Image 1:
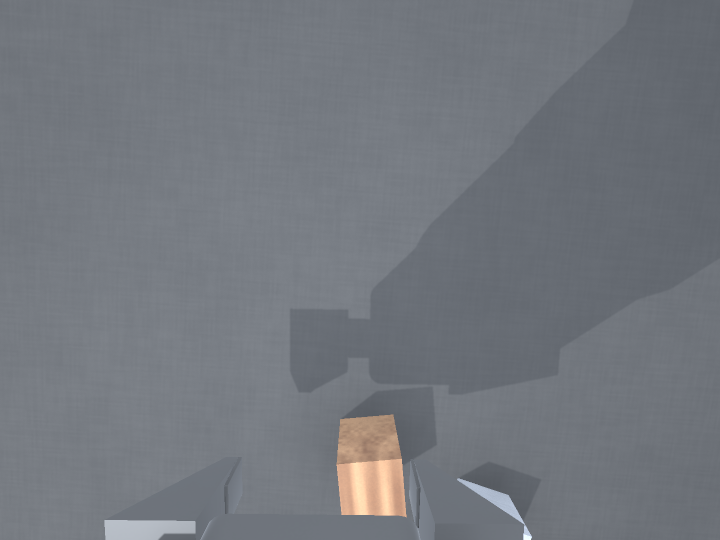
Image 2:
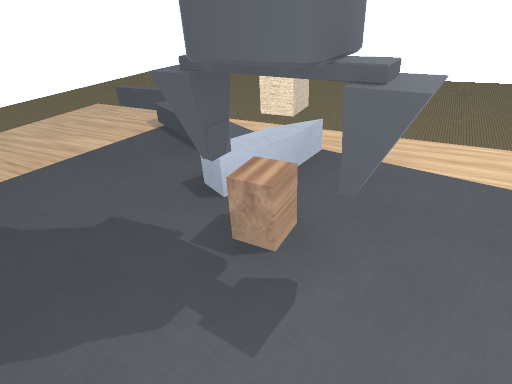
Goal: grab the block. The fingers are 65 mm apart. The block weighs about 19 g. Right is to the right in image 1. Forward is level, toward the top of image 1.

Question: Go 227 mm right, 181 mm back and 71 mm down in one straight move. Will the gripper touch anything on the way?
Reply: Yes
